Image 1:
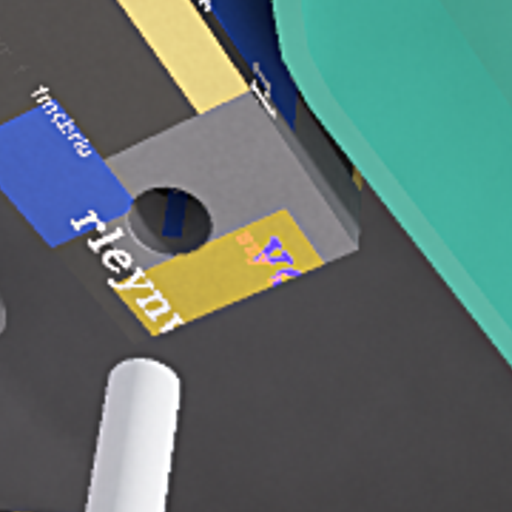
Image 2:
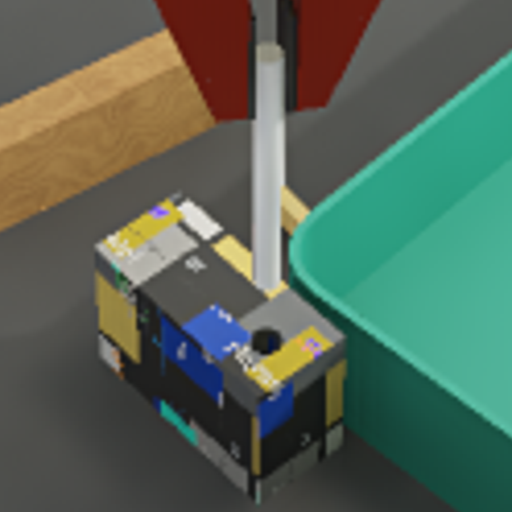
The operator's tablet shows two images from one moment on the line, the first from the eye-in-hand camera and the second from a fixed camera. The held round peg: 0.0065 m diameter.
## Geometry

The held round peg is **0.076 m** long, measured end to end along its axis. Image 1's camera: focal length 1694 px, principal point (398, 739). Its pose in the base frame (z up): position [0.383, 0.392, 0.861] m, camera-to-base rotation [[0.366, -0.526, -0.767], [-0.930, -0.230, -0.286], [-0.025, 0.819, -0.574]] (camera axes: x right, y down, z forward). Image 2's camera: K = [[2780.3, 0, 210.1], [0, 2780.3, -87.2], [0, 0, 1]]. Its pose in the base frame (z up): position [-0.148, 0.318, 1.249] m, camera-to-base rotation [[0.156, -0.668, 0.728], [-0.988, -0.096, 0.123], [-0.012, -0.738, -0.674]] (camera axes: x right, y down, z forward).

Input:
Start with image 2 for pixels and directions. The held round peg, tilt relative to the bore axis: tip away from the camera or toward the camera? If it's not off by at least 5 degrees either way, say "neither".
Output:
neither
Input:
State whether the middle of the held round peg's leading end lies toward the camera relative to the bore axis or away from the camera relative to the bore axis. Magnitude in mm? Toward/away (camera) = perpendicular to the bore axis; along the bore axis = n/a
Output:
Toward, 0.3 mm
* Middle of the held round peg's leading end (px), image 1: (144, 385)
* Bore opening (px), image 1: (169, 223)
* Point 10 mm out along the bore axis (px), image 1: (158, 289)
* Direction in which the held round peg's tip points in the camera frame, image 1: [0.02, -0.82, 0.57]
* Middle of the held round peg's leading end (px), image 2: (266, 280)
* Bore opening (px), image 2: (266, 340)
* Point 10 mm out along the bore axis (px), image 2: (266, 314)
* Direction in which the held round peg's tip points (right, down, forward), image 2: [0.01, 0.74, 0.68]
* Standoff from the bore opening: 22.9 mm
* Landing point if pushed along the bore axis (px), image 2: (266, 341)
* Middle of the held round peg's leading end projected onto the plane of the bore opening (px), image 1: (169, 225)
